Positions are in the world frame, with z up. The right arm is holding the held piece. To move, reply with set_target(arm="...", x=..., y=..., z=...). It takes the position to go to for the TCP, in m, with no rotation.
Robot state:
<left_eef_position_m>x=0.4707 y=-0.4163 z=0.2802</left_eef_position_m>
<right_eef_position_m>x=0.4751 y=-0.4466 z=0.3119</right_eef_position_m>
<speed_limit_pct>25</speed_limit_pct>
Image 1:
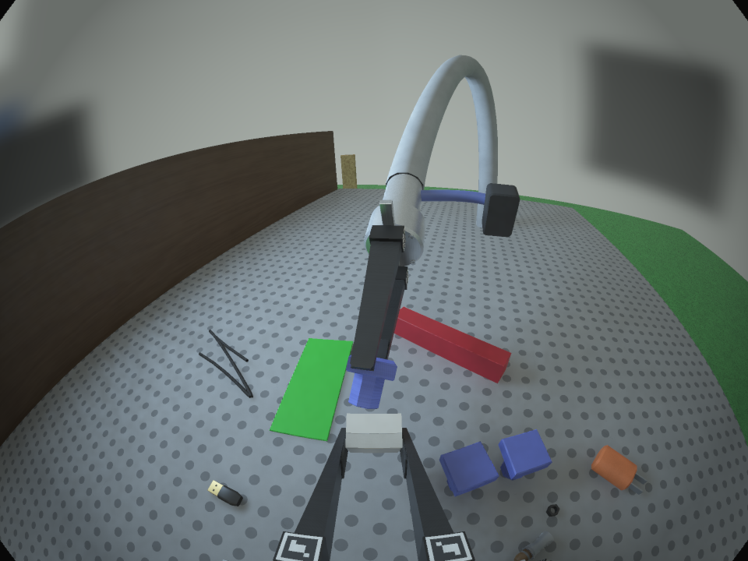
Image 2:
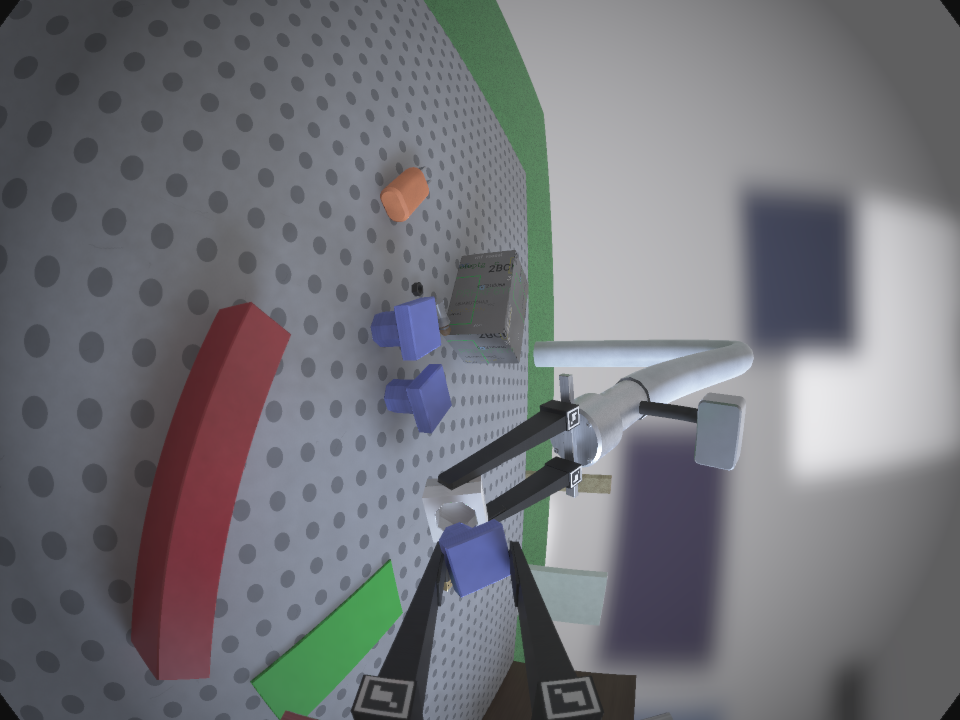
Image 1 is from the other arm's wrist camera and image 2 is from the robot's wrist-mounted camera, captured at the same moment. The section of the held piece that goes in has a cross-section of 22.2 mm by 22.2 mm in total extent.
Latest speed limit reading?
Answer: 25%
